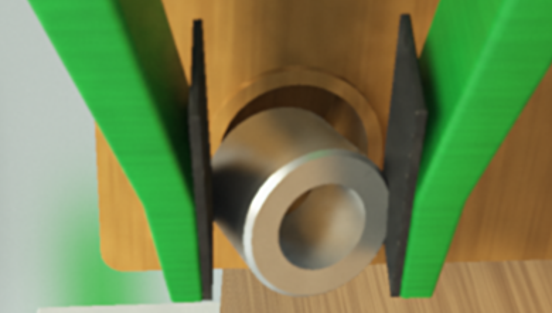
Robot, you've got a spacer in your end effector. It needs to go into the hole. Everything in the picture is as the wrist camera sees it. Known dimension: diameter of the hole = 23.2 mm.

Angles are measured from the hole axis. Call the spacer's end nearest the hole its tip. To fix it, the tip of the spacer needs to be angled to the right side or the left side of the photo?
It needs to be angled to the right side.
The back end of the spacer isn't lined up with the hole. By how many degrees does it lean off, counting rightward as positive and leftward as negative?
+15°
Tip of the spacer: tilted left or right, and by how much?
Left by 15°
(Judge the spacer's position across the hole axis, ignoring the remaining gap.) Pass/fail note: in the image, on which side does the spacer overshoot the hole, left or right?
Left
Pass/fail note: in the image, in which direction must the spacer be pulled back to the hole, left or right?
Right
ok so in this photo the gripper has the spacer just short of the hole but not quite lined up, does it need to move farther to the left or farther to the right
farther to the right
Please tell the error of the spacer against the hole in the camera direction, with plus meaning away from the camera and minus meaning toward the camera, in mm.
-3.4 mm
